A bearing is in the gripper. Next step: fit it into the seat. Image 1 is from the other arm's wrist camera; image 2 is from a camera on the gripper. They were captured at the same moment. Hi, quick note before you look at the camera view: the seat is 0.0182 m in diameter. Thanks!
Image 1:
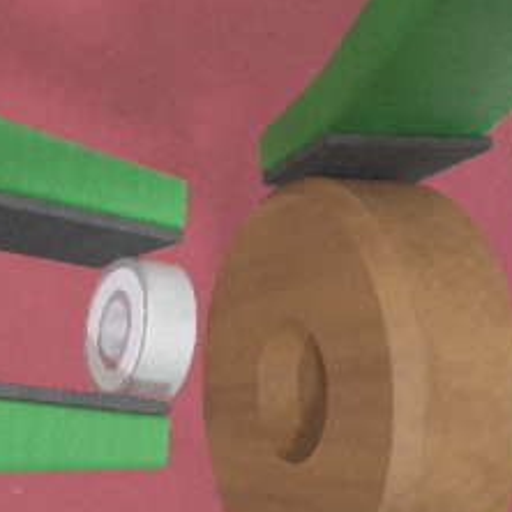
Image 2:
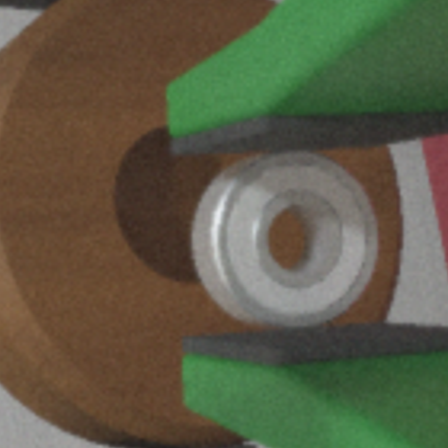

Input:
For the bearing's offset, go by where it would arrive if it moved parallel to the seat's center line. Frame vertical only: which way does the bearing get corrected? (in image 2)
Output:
Toward the top

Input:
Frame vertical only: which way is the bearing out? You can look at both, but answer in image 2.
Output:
Toward the bottom

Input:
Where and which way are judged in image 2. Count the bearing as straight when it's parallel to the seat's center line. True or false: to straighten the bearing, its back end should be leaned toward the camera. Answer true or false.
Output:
false

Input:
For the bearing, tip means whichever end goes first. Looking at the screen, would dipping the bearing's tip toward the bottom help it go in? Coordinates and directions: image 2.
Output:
Yes

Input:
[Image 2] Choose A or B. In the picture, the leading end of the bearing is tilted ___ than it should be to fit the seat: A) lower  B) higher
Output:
B

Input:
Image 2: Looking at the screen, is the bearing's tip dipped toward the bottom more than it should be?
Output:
No
